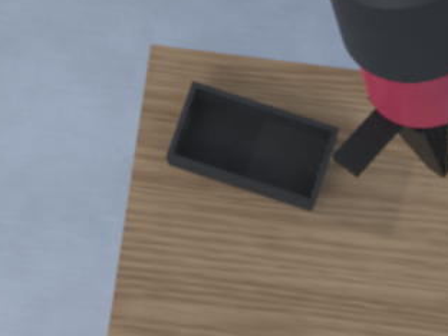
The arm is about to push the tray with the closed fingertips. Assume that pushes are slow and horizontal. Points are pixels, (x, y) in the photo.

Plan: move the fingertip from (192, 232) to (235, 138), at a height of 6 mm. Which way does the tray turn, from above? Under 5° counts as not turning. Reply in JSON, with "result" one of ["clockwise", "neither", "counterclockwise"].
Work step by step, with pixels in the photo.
In the photo, it goes mostly up.
The center of mass is at (252, 148).
The push's line passes left of the center of mass.
Pushing up, left of the center of mass, turns it clockwise.
Answer: {"result": "clockwise"}
